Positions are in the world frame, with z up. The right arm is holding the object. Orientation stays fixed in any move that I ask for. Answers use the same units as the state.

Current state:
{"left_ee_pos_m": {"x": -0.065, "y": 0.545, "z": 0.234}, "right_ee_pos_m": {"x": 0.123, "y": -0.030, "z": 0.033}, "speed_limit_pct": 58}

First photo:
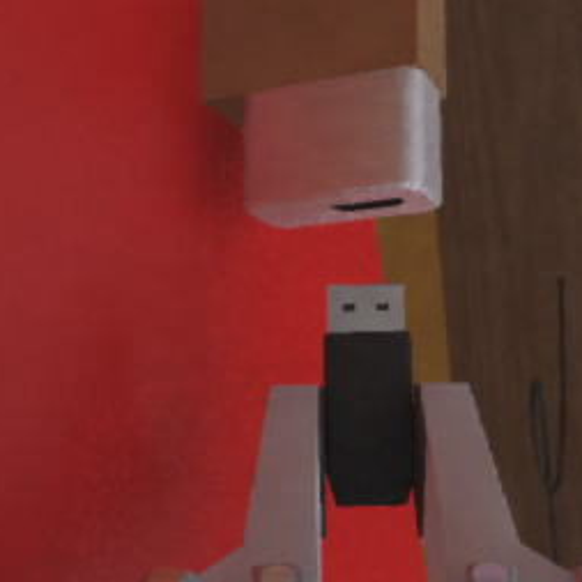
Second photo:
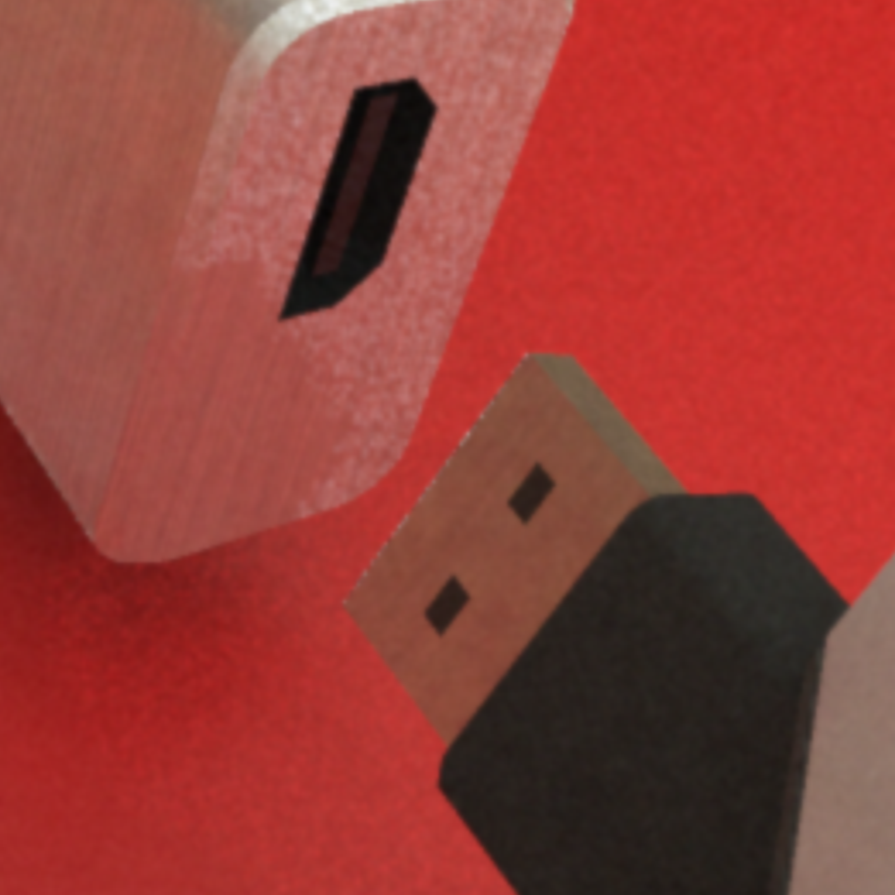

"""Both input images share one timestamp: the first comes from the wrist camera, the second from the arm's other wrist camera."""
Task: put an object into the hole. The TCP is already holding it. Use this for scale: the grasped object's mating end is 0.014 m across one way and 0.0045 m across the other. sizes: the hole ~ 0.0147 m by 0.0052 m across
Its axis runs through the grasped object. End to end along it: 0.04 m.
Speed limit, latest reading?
58%

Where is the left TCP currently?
{"x": -0.065, "y": 0.545, "z": 0.234}

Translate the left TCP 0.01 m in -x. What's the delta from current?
{"x": -0.010, "y": 0.000, "z": 0.000}
